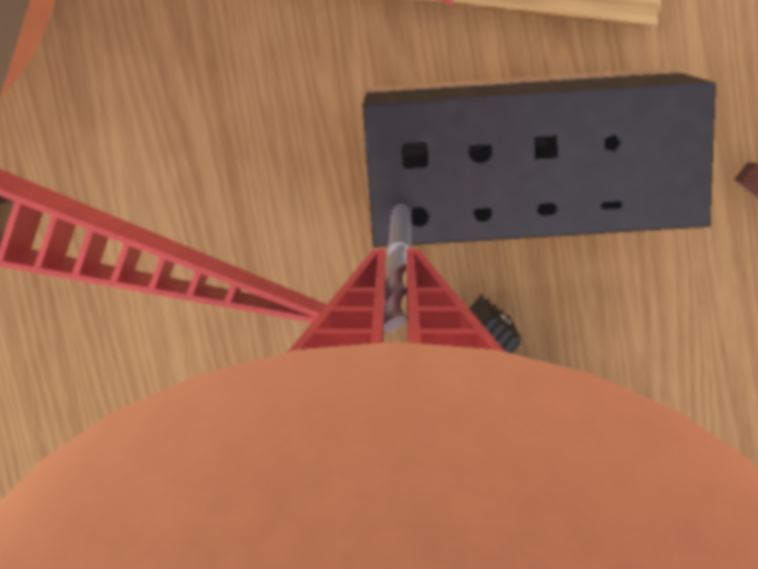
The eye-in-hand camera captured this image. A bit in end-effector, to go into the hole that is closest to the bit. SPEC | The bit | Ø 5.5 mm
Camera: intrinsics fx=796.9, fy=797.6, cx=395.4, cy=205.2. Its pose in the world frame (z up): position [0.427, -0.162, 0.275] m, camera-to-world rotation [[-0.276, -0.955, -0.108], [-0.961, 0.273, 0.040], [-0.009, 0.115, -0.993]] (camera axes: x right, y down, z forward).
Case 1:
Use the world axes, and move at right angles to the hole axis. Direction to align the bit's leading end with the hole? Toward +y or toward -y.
-y
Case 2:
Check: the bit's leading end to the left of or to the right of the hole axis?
Left
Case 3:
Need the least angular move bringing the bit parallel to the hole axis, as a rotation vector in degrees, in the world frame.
[2, 2, 0]
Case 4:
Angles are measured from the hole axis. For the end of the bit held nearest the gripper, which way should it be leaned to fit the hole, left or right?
right
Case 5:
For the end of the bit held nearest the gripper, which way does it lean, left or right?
left
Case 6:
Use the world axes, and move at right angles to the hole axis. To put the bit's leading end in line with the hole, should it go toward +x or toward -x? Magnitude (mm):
-x, 3 mm
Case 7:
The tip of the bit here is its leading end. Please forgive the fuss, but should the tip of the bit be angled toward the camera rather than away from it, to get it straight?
No
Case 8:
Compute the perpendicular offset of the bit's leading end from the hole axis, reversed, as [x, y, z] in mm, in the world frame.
[-2.7, -4.4, -0.2]
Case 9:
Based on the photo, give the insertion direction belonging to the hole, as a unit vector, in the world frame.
[0.14, -0.03, -0.99]
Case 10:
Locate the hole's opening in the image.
(418, 217)
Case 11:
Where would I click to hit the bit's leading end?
(401, 212)
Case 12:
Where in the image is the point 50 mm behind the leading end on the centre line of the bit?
(397, 282)
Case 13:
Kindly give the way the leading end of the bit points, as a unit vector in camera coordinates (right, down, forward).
[0.03, -0.31, 0.95]
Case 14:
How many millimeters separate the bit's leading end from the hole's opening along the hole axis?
0 mm
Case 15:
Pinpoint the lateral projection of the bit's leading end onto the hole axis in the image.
(418, 217)
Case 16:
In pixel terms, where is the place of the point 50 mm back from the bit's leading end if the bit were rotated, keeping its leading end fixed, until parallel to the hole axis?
(402, 272)
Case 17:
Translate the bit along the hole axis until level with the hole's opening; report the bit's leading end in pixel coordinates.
(401, 212)
